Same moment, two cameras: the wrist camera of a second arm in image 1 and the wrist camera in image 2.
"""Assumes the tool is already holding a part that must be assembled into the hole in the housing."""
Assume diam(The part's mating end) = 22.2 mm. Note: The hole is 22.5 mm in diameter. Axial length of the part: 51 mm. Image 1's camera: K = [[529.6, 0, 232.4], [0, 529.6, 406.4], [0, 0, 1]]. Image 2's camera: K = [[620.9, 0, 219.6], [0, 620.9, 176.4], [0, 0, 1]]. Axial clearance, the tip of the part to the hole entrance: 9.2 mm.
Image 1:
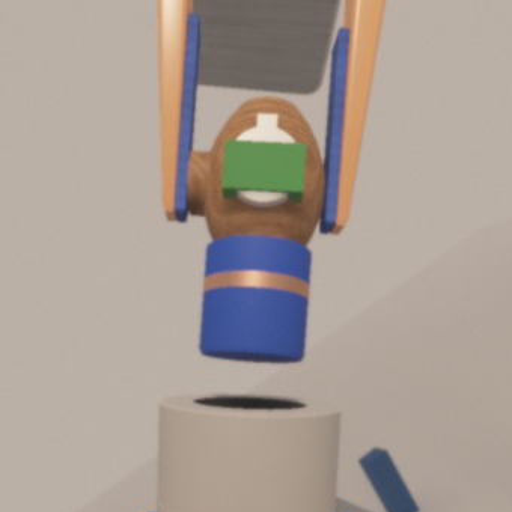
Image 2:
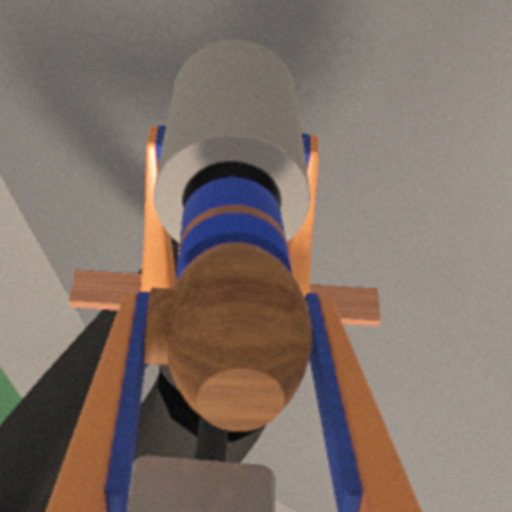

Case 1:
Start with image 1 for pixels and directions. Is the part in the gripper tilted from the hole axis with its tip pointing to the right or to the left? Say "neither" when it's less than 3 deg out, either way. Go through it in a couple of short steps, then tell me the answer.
Tip at (251, 357)
50 mm back along its center line: (268, 119)
If it were straight, that would be at (261, 104)
The difference has a component of 7.7 px to the right
At about 4.91 px/mm, that's 7.7 / 4.91 = 1.6 mm
Its back end leans asin(1.6 / 50) = 2° that way, so its tip points to the left
=> neither

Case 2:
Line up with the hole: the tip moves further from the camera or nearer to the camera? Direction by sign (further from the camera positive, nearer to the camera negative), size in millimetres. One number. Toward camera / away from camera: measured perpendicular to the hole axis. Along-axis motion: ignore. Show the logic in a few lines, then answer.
Image 1: tip at (251, 357), hole at (249, 402)
Image 2: tip at (231, 219), hole at (231, 202)
Let g be the gap along the axis, d the offset away from image 1's camera, and s the offset to the right in image 1
s ≈ 0.0 mm
In image 1 it looks 9.4 mm out along the axis: 0.99 g + 0.11 d = 9.4
In image 2 it looks 3.8 mm out along the axis: 0.61 g - 0.79 d + 0.05 s = 3.8
Solving: g = 9.2 mm, d = 2.3 mm
=> -2.3

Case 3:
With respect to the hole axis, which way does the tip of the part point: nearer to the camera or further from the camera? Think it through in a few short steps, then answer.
If it were straight, the part would be seen about 89° from end-on
It's seen about 96° from end-on
Its back end leans 96 - 89 = 7° further from the camera, so its tip points nearer to the camera
=> Nearer

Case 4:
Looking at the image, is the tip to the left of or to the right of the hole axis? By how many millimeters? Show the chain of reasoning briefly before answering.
Tip at (251, 357), hole at (249, 402)
Gap along the axis ≈ 9.2 mm
Pushed straight in, it lands at (249, 401)
Its miss has a component of 0.2 px to the left
Scale that way ≈ 4.79 px/mm
Offset = 0.2 / 4.79 = 0.0 mm
=> 0.0 mm
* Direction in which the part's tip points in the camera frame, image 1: [-0.07, 1.00, 0.00]
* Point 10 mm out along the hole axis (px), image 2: (230, 229)
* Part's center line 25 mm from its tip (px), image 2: (235, 290)
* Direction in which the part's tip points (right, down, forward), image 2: [-0.01, -0.47, 0.88]
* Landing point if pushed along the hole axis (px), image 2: (232, 194)
